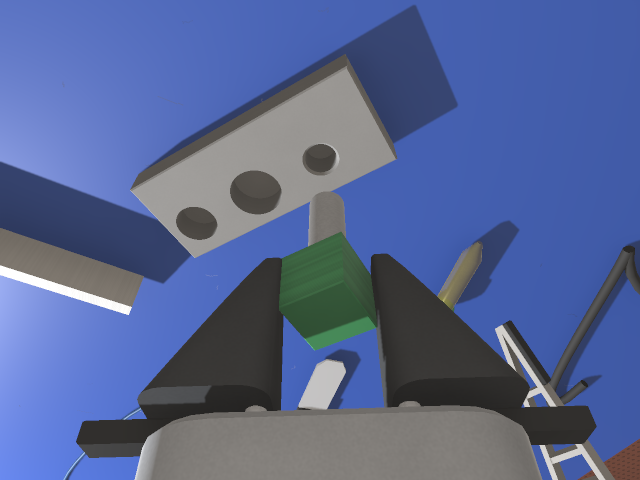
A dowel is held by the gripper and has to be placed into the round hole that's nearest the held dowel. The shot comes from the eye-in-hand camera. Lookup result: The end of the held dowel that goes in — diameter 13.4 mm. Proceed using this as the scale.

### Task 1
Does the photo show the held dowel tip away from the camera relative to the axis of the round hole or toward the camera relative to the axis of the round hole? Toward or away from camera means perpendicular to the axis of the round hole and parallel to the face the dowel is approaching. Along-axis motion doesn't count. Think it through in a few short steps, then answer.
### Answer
Leading end at x=326, y=204, round hole at x=320, y=159
Gap along the axis ≈ 48.7 mm
Pushed straight in, it lands at x=324, y=146
Its miss has a component of 13.2 px toward the camera
Scale that way ≈ 1.91 px/mm
Offset = 13.2 / 1.91 = 6.9 mm
Final answer: Toward
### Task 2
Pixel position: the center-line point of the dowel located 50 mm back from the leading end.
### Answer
x=328, y=294
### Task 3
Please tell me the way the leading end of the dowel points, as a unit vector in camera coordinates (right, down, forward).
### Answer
[0.01, -0.61, 0.79]
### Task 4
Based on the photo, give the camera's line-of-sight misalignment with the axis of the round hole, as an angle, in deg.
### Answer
29°
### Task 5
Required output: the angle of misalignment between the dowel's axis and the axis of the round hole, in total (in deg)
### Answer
1°
